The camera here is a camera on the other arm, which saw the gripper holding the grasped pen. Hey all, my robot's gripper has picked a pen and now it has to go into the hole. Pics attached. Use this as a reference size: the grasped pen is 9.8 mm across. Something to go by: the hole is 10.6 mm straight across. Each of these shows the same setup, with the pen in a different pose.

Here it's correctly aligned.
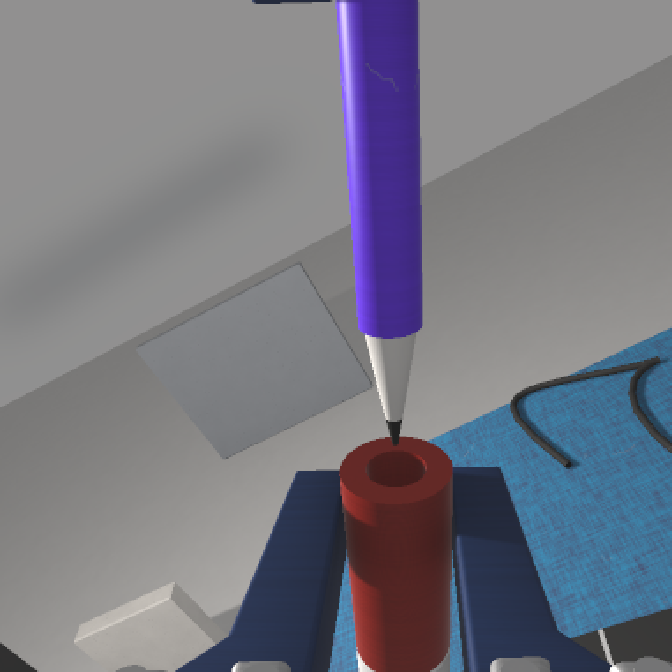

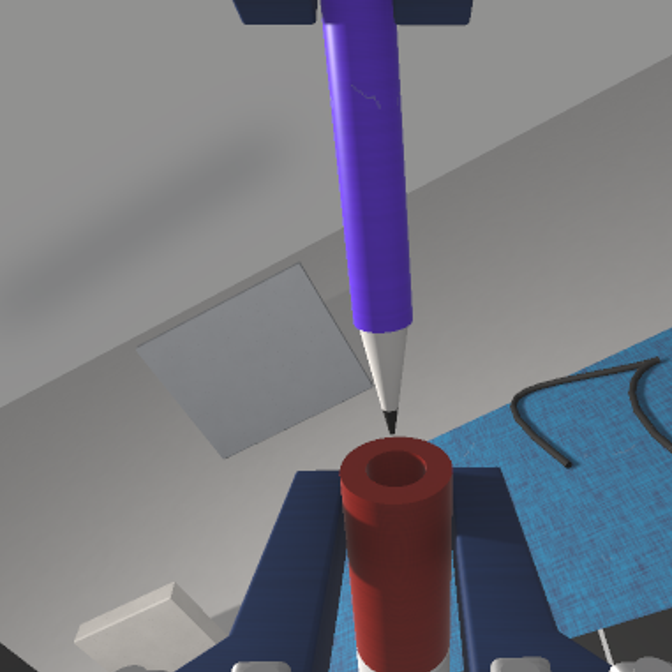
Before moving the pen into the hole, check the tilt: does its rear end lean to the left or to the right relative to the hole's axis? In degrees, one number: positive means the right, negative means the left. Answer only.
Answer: -2

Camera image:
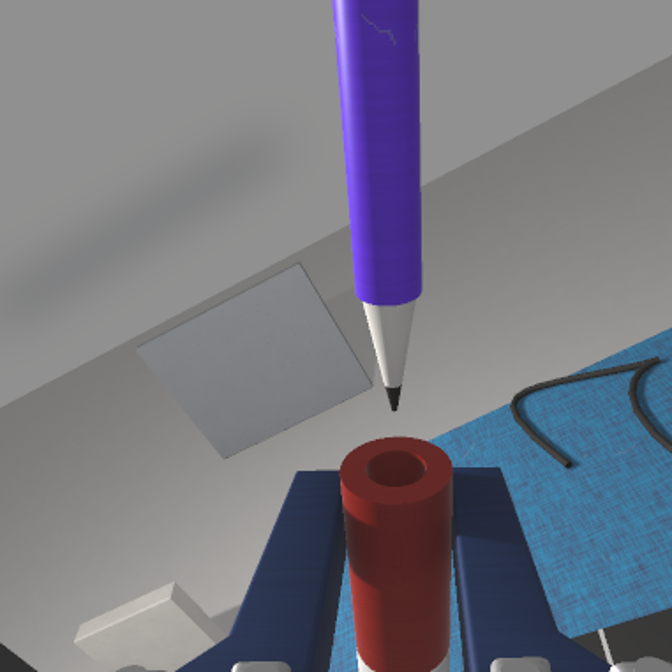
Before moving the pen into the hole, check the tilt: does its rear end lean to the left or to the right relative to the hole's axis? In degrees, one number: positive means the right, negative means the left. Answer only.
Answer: 0

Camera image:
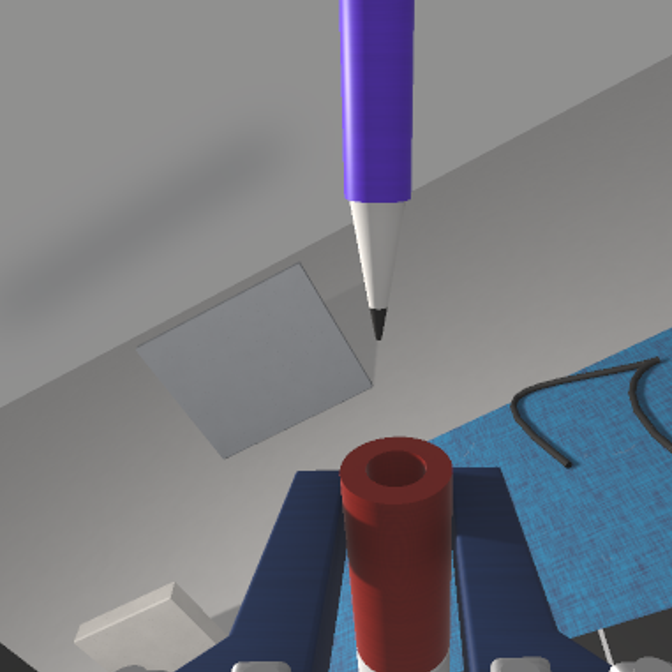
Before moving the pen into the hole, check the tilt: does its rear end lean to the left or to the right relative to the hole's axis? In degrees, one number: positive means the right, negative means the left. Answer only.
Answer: +2
